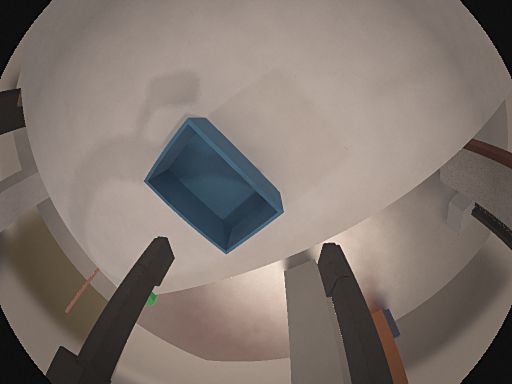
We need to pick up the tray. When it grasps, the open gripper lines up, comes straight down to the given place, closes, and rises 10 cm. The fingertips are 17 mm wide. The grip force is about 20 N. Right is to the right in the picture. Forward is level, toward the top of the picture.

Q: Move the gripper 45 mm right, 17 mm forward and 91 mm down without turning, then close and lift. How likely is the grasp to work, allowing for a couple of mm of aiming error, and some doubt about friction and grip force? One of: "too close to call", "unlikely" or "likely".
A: too close to call

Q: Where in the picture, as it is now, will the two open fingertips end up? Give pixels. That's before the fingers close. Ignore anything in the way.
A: (248, 180) and (338, 181)

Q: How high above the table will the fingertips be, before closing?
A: 20 mm

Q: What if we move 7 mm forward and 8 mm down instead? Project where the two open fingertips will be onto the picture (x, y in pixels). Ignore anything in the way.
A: (173, 233) and (319, 238)

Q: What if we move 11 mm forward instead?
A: (167, 236) and (323, 241)

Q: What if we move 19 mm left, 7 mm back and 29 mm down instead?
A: (169, 231) and (285, 236)

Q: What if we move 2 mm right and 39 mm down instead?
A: (193, 218) and (310, 221)

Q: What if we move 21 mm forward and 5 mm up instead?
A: (159, 226) and (329, 232)

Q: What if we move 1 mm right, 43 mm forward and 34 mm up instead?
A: (118, 222) and (368, 231)

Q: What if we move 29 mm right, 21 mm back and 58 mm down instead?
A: (229, 228) and (328, 228)

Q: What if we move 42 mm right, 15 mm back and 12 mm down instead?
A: (234, 258) and (360, 254)
